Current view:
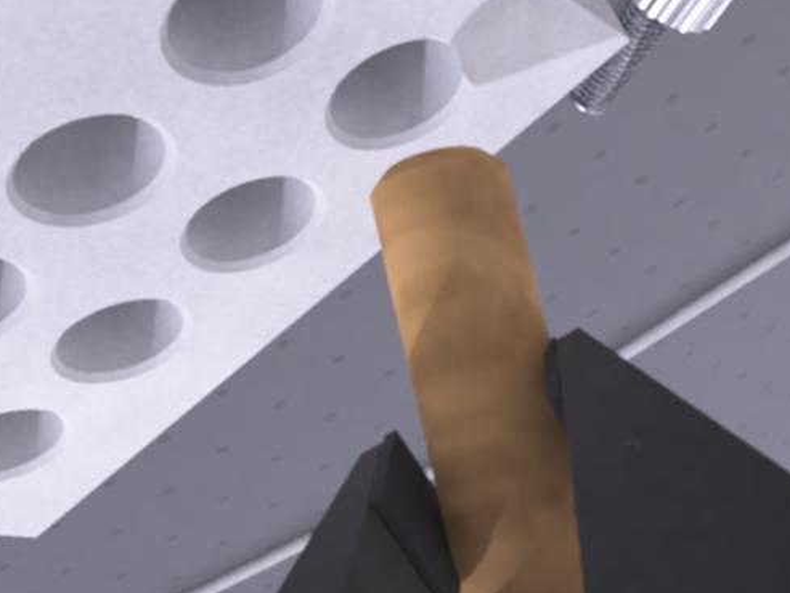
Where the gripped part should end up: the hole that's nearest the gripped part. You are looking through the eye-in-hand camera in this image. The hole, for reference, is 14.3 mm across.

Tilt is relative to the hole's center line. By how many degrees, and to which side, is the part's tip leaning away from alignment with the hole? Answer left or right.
12 degrees, right

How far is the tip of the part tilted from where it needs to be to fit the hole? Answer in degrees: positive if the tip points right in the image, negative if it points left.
+12°

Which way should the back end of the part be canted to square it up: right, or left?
It should be canted right.

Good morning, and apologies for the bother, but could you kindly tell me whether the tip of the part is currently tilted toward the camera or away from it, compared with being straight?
Toward

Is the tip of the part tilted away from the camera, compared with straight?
No

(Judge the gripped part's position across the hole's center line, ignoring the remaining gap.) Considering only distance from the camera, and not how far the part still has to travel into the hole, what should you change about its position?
Move it farther from the camera
